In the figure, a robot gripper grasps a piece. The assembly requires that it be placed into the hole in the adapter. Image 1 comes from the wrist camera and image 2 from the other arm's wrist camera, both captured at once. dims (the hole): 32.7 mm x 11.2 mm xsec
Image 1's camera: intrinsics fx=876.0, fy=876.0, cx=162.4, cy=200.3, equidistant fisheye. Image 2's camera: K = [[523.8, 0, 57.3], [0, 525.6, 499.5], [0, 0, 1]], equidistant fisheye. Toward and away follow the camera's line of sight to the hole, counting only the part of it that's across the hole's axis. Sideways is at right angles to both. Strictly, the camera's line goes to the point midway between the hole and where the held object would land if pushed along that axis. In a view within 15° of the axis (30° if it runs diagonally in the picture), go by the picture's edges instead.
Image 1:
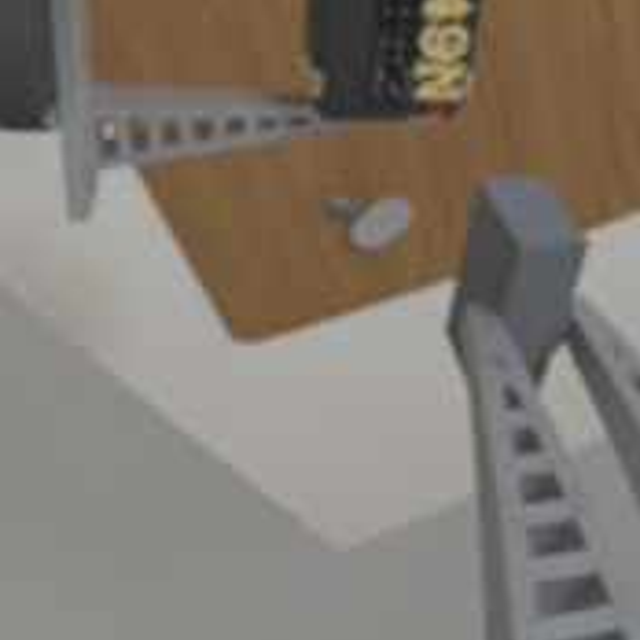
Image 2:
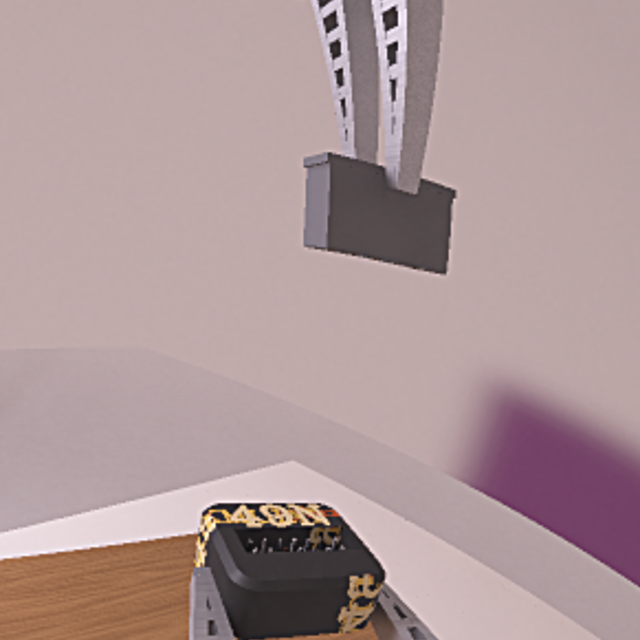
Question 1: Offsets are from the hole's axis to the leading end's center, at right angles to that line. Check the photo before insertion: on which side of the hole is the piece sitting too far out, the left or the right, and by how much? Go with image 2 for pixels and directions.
The right, 7 mm

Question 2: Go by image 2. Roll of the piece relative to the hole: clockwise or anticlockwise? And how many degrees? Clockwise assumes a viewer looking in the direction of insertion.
0 deg

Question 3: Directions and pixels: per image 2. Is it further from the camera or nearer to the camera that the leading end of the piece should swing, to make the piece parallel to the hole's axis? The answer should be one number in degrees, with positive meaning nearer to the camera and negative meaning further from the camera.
0
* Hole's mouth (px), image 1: (394, 47)
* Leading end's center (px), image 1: (489, 255)
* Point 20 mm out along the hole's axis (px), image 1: (418, 85)
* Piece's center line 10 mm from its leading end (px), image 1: (509, 292)
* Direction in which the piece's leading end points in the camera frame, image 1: [-0.04, -0.55, 0.83]
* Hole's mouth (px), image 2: (298, 538)
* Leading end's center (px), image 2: (377, 259)
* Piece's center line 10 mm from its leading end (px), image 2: (380, 215)
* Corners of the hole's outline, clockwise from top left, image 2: (233, 528), (343, 526), (362, 549), (246, 552)
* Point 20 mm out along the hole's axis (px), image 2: (316, 465)
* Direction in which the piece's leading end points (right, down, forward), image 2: [0.00, 0.89, 0.46]
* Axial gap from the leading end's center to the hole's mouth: 6.9 cm
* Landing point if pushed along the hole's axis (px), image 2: (326, 538)
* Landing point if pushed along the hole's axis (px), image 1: (390, 78)
